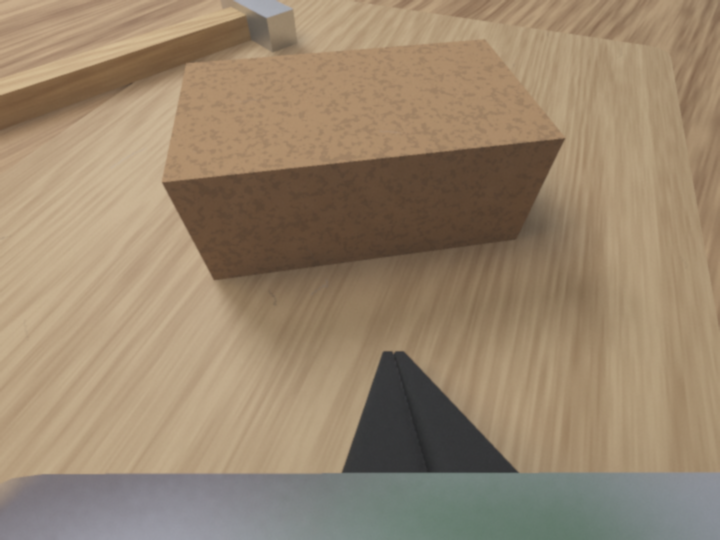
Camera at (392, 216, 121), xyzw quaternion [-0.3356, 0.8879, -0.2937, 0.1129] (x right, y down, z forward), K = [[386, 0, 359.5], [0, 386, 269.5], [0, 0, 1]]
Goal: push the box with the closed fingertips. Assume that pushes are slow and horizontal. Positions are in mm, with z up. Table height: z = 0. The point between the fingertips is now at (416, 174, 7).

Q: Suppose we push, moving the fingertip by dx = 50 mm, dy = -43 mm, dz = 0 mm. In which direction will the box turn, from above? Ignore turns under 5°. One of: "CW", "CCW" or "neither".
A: neither

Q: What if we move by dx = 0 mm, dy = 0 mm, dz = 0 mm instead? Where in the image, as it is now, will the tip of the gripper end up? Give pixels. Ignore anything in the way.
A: (393, 366)
